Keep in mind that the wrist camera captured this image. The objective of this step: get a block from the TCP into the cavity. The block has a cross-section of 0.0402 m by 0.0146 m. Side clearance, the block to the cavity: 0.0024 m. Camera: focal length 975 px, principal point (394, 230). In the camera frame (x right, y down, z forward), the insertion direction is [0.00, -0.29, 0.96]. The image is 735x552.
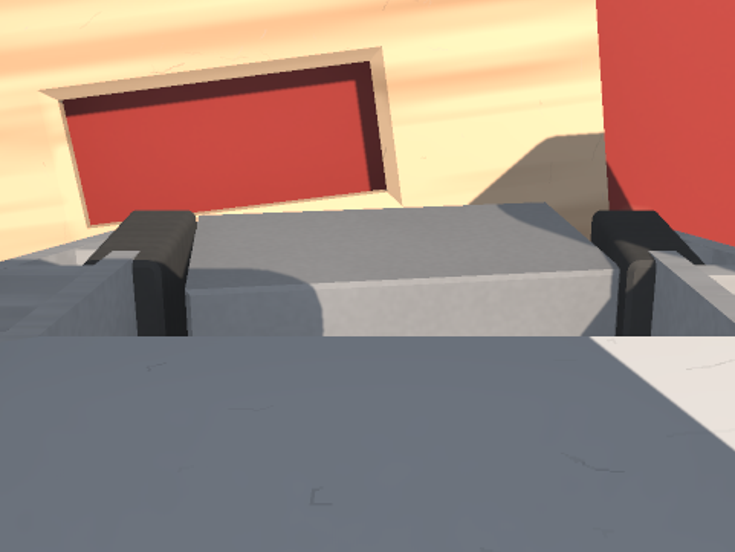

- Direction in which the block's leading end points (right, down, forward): [-0.14, -0.28, 0.95]
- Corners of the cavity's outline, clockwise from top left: (53, 102), (369, 62), (387, 195), (83, 232)
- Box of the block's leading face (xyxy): [202, 204, 540, 330]
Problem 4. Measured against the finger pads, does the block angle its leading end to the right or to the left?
Left
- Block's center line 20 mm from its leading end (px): (401, 331)
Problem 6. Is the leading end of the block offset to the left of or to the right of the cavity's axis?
Right
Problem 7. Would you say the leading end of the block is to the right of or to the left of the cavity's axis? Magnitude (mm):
Right, 22.4 mm
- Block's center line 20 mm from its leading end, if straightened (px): (372, 334)
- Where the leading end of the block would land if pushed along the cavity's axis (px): (379, 203)
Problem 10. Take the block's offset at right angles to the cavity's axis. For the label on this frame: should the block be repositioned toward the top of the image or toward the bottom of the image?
Top
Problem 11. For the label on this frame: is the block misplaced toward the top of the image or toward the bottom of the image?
Bottom
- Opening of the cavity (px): (222, 149)
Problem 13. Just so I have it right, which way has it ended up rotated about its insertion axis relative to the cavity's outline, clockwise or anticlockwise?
Clockwise
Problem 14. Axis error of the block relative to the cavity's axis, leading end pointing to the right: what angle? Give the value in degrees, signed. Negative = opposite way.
-8.2
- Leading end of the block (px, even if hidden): (376, 267)
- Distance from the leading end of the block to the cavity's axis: 23.7 mm
